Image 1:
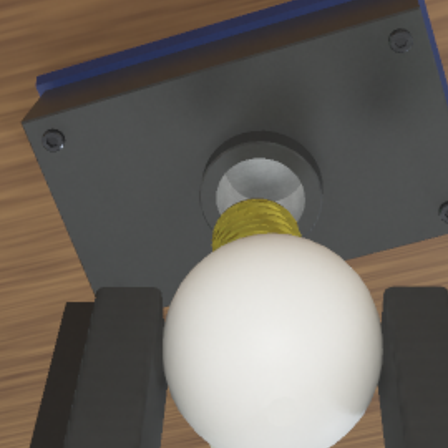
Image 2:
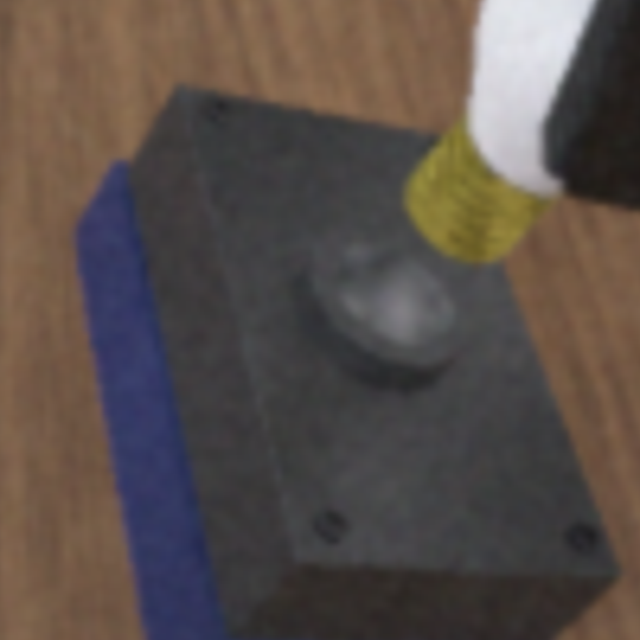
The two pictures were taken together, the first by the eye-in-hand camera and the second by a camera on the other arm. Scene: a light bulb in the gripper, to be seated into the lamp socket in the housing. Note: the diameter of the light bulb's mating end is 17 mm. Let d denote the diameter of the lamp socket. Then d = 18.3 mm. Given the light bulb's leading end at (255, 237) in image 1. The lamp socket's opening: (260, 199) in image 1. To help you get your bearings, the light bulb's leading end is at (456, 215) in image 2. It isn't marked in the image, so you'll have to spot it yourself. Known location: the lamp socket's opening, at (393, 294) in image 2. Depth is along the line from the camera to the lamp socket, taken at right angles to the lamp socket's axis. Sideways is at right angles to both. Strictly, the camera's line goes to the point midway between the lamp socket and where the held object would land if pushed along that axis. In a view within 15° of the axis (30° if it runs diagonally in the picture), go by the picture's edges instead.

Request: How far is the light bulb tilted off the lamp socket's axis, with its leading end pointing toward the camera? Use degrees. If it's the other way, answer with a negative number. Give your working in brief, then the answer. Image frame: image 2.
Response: If it were straight, the light bulb would be seen about 55° from end-on
It's seen about 49° from end-on
Its rear end leans 55 - 49 = 6° toward the camera, so its leading end points away from the camera
Final answer: -6

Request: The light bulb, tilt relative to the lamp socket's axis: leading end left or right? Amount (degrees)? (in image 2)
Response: left, 5°

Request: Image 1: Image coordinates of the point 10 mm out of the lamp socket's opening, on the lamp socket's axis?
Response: (257, 221)

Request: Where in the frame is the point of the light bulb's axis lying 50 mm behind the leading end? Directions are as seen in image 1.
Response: (280, 394)

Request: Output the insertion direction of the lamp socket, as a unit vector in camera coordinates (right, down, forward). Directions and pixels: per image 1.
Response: [0.04, -0.32, 0.95]

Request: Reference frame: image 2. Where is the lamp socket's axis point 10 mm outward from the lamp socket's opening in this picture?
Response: (429, 247)

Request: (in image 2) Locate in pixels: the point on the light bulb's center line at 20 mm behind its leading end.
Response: (538, 126)

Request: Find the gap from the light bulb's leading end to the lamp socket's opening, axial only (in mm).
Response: 16.8 mm

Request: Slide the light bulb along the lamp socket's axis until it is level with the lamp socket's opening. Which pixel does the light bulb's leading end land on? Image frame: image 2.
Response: (396, 295)

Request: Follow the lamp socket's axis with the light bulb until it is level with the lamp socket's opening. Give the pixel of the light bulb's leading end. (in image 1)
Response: (260, 197)
